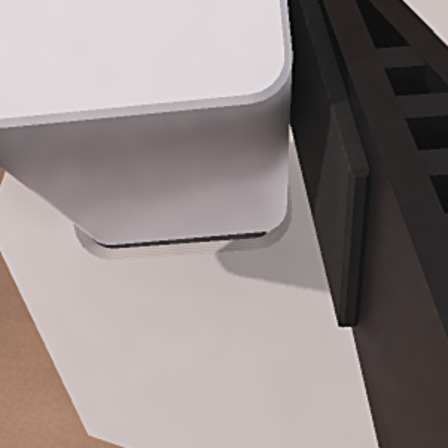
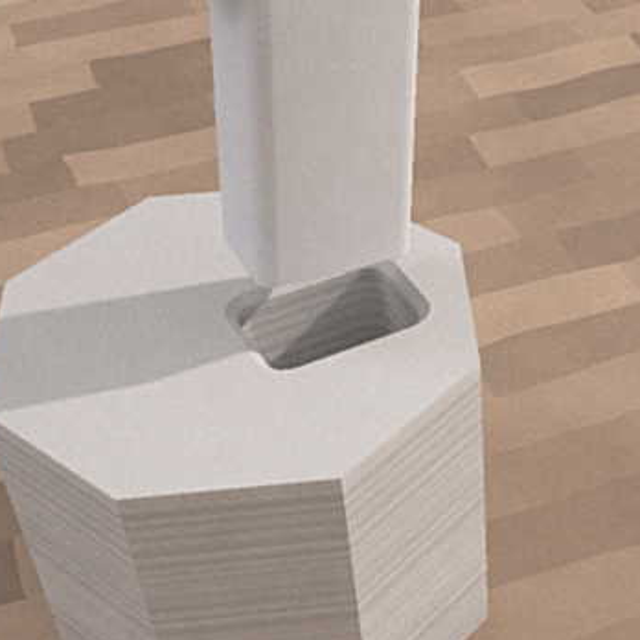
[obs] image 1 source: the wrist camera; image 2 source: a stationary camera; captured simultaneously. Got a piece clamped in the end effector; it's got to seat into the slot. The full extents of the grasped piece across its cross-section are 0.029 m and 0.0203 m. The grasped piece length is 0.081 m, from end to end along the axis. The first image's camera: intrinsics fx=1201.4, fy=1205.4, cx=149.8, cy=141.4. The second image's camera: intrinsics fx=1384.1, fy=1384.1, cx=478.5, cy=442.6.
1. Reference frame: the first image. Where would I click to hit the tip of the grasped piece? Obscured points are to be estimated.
(182, 169)

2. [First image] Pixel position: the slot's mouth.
(179, 174)

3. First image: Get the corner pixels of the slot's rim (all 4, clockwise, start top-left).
(79, 114), (268, 101), (281, 234), (88, 249)

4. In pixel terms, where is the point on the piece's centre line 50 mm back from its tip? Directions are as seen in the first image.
(143, 85)

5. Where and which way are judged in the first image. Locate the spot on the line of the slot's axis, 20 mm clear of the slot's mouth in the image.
(182, 148)

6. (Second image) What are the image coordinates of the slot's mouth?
(327, 308)

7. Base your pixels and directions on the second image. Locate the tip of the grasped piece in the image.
(316, 244)

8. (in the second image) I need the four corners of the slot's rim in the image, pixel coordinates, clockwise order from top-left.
(229, 303), (375, 254), (426, 313), (273, 368)

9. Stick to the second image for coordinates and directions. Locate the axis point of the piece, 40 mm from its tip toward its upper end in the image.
(314, 29)

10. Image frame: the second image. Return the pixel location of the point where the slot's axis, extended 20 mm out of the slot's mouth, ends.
(315, 216)

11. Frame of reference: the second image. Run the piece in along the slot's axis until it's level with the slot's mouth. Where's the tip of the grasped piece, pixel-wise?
(323, 304)

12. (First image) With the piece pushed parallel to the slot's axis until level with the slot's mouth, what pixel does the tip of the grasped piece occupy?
(180, 184)

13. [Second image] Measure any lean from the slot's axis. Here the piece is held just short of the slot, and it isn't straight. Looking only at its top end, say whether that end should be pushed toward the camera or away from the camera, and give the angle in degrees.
Toward the camera, 1.9°

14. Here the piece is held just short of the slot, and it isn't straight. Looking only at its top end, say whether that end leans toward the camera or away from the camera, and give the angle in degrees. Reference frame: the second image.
Away from the camera, 1.9°

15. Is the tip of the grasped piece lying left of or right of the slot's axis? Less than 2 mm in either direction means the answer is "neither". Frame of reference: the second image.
neither

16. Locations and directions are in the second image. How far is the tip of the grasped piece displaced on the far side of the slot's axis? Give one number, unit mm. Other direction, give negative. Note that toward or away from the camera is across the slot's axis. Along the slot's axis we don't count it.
1.5

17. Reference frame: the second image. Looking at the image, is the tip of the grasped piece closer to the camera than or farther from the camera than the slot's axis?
Farther

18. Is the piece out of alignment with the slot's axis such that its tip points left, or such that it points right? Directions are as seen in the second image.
Left

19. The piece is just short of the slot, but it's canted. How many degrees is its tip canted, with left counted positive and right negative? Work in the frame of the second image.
+5.6°

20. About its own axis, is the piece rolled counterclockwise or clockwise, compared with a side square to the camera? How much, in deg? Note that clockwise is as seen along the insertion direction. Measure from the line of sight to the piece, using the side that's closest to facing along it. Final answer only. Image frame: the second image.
Counterclockwise, 23.6 deg
